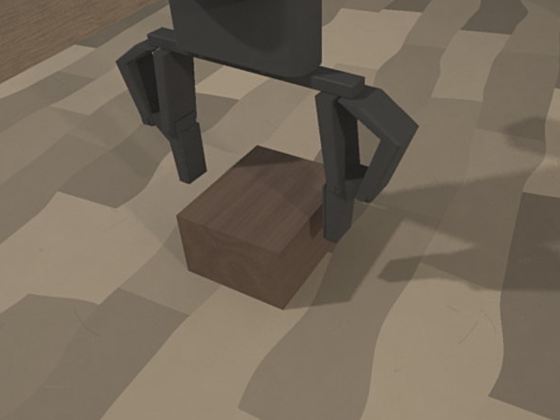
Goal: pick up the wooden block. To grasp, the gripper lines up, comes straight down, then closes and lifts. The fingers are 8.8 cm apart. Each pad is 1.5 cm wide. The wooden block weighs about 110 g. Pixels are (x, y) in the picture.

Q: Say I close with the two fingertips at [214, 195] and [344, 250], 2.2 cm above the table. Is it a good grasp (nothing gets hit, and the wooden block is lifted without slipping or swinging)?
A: Yes
